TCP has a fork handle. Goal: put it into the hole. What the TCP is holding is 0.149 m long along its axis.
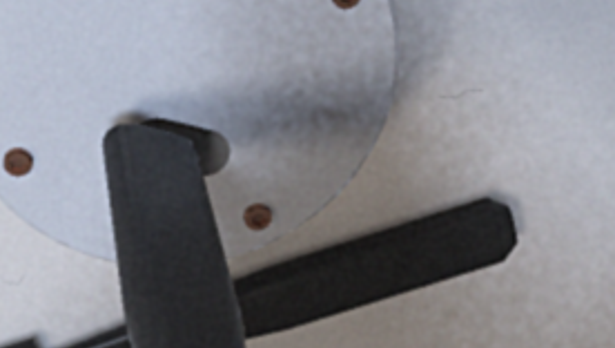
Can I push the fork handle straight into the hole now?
No. Shift the fork handle 5.4 mm to the right and 5.8 mm away from the viewer. Then guide it straight in.
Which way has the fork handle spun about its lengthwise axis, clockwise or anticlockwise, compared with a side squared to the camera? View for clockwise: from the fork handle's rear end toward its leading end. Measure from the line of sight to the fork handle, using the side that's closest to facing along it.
clockwise
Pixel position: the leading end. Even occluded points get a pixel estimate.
(147, 139)
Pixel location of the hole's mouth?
(180, 147)
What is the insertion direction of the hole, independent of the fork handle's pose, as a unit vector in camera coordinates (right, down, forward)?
[-0.13, -0.50, 0.86]
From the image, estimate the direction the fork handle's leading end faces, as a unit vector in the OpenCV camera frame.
[-0.13, -0.50, 0.86]
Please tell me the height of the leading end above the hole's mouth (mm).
5.5 mm
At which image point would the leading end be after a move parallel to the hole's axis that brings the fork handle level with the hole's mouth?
(145, 125)
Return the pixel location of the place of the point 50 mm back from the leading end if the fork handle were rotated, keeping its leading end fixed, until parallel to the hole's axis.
(179, 298)
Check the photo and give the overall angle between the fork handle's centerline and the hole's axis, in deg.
0°
